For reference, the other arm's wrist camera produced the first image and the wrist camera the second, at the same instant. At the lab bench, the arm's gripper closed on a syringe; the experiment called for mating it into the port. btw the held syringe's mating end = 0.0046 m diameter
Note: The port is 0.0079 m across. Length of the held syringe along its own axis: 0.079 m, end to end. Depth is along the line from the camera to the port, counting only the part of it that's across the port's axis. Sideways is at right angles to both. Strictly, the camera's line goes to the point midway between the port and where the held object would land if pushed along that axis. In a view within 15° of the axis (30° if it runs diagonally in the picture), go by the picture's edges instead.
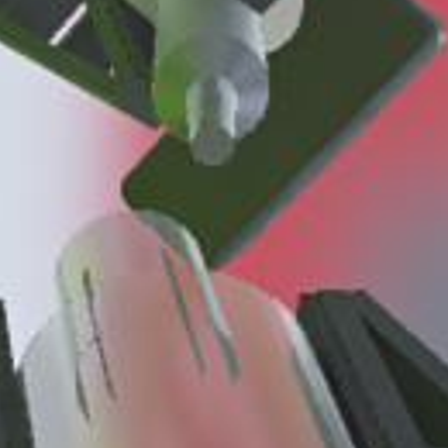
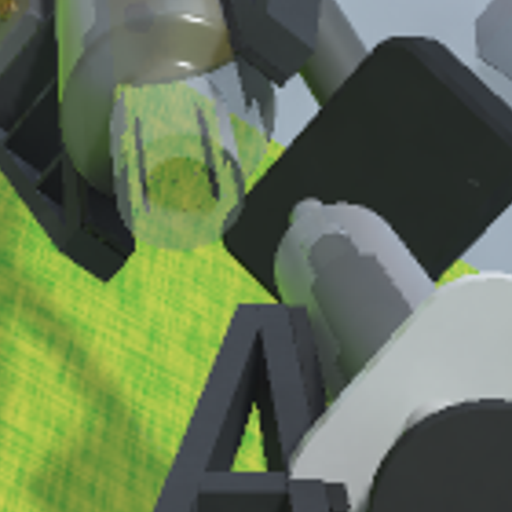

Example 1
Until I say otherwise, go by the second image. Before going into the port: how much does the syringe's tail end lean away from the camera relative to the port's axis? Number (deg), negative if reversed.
-13
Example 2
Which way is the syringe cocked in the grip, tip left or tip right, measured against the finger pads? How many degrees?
Left, 1°
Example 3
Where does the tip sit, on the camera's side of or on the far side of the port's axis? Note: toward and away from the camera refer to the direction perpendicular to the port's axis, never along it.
Far side
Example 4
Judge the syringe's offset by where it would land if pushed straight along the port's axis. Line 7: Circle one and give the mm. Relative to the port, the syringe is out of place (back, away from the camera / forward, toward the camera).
Back, away from the camera, 3.1 mm
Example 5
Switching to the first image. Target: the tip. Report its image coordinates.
[213, 145]
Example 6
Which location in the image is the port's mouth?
[127, 275]
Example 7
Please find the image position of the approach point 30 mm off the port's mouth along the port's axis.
[88, 136]
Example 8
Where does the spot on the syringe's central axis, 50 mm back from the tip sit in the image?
[207, 25]
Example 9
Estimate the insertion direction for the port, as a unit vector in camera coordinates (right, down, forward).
[-0.01, 0.54, -0.84]
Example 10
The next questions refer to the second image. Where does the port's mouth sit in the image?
[180, 193]
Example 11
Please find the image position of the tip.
[309, 218]
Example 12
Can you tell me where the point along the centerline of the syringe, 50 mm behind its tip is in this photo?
[399, 368]
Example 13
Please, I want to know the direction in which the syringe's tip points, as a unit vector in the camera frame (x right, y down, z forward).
[-0.01, -0.31, 0.95]
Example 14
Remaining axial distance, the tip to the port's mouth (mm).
5.8 mm
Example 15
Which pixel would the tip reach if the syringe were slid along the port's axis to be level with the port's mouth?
[302, 193]
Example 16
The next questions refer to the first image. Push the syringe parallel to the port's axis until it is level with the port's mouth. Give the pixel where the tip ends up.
[224, 173]
